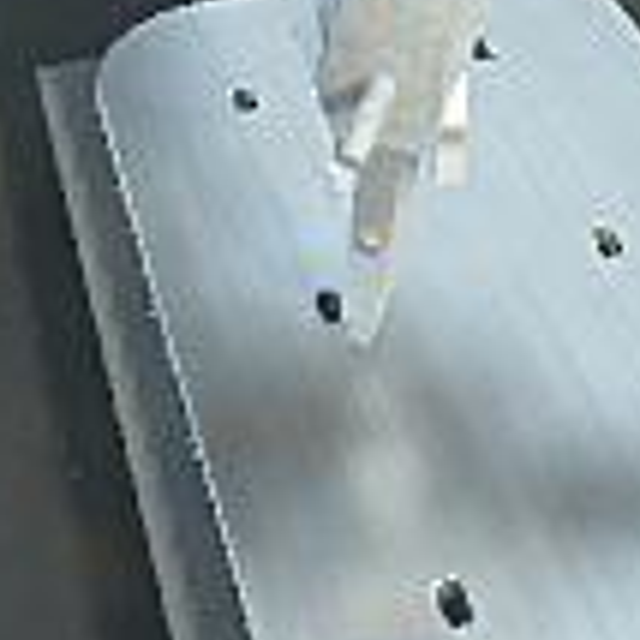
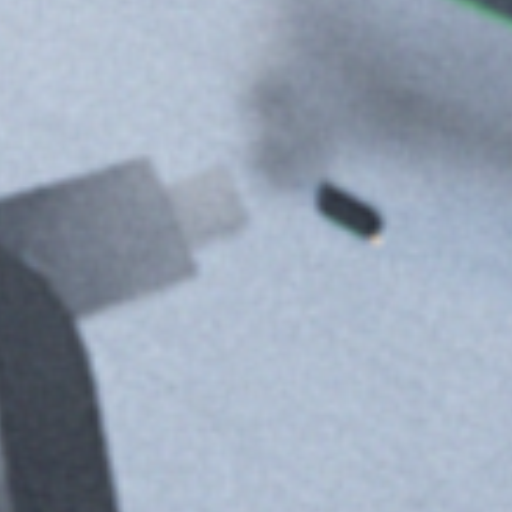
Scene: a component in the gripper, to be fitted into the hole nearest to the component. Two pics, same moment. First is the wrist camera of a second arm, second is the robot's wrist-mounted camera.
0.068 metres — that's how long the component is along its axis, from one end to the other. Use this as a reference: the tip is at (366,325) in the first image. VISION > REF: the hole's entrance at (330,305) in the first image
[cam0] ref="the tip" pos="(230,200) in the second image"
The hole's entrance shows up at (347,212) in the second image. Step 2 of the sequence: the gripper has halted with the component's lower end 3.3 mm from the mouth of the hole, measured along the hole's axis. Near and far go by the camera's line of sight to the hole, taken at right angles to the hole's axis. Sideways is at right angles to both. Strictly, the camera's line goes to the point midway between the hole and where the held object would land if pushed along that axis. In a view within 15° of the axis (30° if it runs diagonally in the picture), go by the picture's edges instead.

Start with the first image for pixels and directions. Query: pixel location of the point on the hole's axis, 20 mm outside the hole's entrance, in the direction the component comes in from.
(320,171)
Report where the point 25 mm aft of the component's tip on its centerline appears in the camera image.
(384,196)
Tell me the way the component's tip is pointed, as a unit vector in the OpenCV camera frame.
[-0.03, 0.52, 0.86]
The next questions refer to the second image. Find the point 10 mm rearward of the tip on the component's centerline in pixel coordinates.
(133,231)
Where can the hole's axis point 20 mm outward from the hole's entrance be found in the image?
(221,329)
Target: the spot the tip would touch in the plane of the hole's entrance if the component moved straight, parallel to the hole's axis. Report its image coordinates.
(250,184)
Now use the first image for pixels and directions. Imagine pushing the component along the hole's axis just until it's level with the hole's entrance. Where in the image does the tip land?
(367,346)
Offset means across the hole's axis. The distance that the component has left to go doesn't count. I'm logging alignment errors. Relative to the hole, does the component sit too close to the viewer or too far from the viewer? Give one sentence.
It sits too close to the viewer.
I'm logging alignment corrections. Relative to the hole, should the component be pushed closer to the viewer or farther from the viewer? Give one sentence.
It should be pushed farther from the viewer.
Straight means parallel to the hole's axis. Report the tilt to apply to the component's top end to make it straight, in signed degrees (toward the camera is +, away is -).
-16°
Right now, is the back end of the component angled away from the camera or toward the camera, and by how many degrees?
Toward the camera, 16 degrees
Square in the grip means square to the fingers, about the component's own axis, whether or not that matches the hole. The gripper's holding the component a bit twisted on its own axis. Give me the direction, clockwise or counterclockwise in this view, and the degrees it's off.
Clockwise, 23°
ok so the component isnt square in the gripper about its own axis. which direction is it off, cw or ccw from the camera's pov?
cw
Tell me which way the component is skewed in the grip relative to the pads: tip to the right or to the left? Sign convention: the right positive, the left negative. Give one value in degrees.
-5
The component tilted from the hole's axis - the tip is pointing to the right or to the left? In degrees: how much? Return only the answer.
5° left
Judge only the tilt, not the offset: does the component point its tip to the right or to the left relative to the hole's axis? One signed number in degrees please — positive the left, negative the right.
+5
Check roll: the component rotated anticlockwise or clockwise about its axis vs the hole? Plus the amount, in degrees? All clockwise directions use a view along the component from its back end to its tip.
35° clockwise
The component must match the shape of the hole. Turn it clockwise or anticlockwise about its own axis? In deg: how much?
35° anticlockwise
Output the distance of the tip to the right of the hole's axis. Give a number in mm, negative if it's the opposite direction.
+3.9
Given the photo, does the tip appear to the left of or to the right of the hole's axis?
right
